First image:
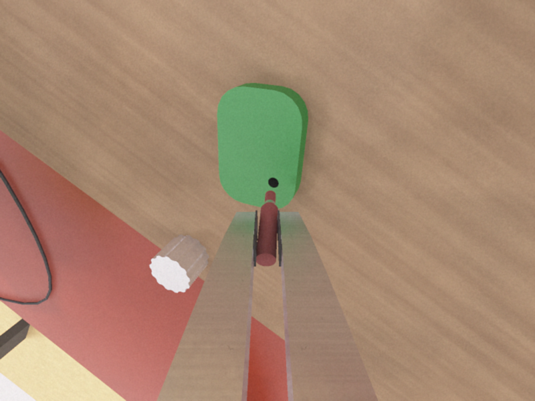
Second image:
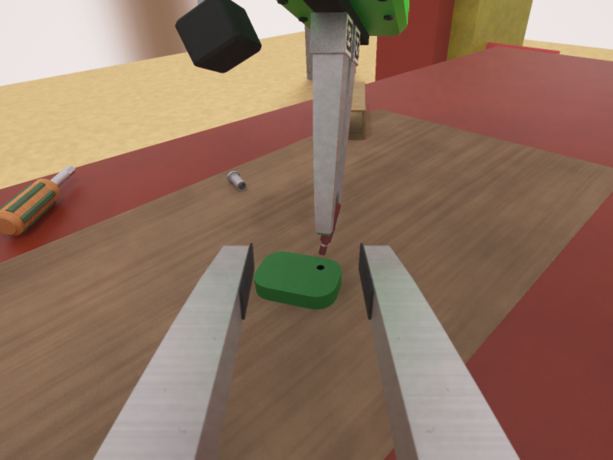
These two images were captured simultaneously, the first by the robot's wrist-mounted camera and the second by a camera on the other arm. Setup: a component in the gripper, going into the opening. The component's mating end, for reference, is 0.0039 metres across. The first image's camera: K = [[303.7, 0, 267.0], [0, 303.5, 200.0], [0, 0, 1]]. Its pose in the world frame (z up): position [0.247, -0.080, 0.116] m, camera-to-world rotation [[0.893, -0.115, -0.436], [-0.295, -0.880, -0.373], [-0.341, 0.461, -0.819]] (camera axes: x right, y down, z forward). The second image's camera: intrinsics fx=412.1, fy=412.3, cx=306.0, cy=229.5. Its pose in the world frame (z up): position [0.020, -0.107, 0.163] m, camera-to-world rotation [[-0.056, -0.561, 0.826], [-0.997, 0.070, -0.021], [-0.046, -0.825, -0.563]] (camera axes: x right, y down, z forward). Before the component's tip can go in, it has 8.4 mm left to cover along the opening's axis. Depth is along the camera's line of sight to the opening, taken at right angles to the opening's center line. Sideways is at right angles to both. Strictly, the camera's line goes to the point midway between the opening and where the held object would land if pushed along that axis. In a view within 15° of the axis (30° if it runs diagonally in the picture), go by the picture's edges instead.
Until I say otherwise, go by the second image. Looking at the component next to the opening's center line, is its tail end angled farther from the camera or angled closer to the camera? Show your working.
Tip at (321, 253)
10 mm back along its center line: (326, 237)
If it were straight, that would be at (321, 239)
The difference has a component of 2.4 px farther from the camera
At about 1.08 px/mm, that's 2.4 / 1.08 = 2.2 mm
Its tail end leans asin(2.2 / 10) = 13° that way, so its tip points closer to the camera
Answer: farther

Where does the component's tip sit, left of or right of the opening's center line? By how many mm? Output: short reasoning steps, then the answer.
Tip at (321, 253), opening at (320, 267)
Gap along the axis ≈ 8.4 mm
Pushed straight in, it lands at (322, 265)
Its miss has a component of 1.8 px right
Scale that way ≈ 1.78 px/mm
Offset = 1.8 / 1.78 = 1.0 mm
Answer: right, 1.0 mm

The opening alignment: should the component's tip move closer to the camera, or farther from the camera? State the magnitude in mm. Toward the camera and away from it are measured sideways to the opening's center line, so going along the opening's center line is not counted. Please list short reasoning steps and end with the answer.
The second image: tip at (321, 253), opening at (320, 267)
The first image: tip at (270, 194), opening at (273, 182)
Let g be the gap along the axis, d the offset away from the second image's camera, and s the offset to the right in the second image
s ≈ 1.0 mm
In the second image it looks 7.5 mm out along the axis: 0.77 g + 0.64 d = 7.5
In the first image it looks 4.0 mm out along the axis: 0.53 g - 0.63 d + 0.57 s = 4.0
Solving: g = 8.4 mm, d = 1.6 mm
Answer: closer, 1.6 mm

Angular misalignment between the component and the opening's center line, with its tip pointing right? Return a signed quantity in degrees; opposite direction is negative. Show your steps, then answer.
Tip at (321, 253)
10 mm back along its center line: (326, 237)
If it were straight, that would be at (321, 239)
The difference has a component of 5.0 px right
At about 1.85 px/mm, that's 5.0 / 1.85 = 2.7 mm
Its tail end leans asin(2.7 / 10) = 16° that way, so its tip points left
Answer: -16
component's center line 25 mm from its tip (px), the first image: (266, 247)
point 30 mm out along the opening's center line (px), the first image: (241, 223)
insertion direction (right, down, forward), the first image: [0.34, -0.46, 0.82]
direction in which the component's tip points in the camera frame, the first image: [0.05, -0.66, 0.75]
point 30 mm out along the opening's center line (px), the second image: (318, 222)
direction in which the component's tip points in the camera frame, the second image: [-0.23, 0.91, 0.35]
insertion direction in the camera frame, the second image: [0.05, 0.82, 0.56]
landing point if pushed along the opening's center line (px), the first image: (277, 184)

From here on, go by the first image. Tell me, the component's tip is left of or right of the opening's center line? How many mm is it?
right, 1.9 mm

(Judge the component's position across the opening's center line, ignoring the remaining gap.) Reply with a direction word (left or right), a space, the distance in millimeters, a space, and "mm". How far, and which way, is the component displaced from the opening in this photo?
right 1.9 mm

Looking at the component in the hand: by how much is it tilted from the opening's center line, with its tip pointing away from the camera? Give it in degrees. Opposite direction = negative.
-1

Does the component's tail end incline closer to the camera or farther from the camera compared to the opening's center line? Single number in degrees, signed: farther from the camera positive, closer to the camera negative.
1
